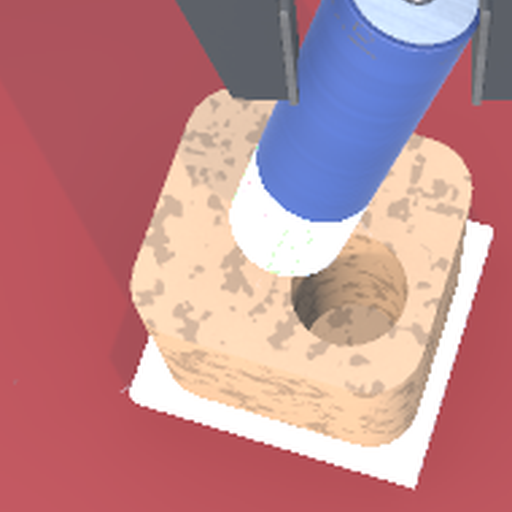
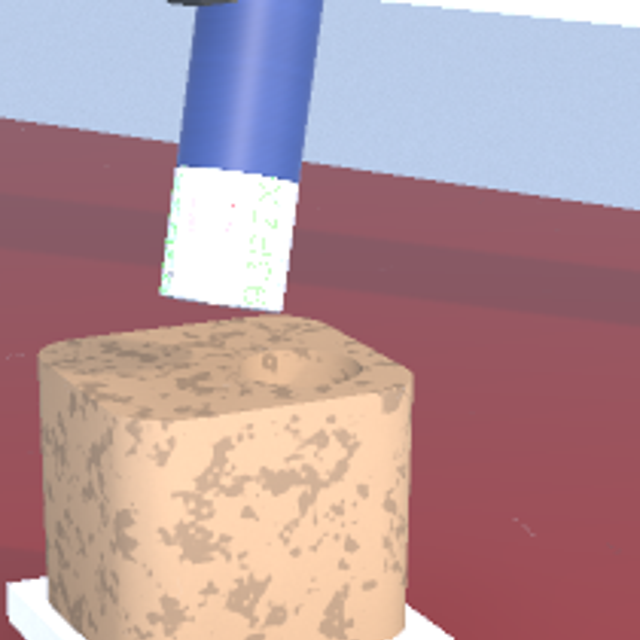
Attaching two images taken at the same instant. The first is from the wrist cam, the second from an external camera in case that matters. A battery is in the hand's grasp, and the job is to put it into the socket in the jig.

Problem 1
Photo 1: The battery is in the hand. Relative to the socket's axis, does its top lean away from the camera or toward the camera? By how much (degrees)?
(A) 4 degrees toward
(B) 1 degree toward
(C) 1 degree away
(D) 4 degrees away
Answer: D
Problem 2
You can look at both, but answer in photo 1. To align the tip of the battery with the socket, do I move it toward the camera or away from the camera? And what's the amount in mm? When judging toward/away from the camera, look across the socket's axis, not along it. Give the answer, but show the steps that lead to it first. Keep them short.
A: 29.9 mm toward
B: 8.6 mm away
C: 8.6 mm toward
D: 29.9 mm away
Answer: Photo 1: leading end at (287, 223), socket at (349, 289)
Photo 2: leading end at (220, 304), socket at (300, 367)
Let g be the gap along the axis, d the offset away from photo 1's camera, and s the offset to the right in photo 1
s ≈ -8.3 mm
In photo 1 it looks 10.8 mm out along the axis: 0.31 g + 0.95 d + 0.05 s = 10.8
In photo 2 it looks 9.1 mm out along the axis: 0.96 g + 0.18 d + 0.23 s = 9.1
Solving: g = 9.9 mm, d = 8.6 mm
Answer: C
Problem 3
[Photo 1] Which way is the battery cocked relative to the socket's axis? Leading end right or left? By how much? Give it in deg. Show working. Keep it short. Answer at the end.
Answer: Leading end at (287, 223)
50 mm back along its center line: (378, 50)
If it were straight, that would be at (263, 83)
The difference has a component of 118.0 px right
At about 7.95 px/mm, that's 118.0 / 7.95 = 14.8 mm
Its top leans asin(14.8 / 50) = 17° that way, so its leading end points left
Answer: 17 degrees left
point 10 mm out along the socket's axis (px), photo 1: (347, 269)
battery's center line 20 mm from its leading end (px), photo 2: (238, 168)
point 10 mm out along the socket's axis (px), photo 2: (301, 302)
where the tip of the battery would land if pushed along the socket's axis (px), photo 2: (220, 368)
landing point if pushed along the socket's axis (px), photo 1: (291, 244)
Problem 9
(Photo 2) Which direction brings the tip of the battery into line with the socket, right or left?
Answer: right
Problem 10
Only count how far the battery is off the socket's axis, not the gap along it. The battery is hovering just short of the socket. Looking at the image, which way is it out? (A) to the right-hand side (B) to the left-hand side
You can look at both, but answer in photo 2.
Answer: B
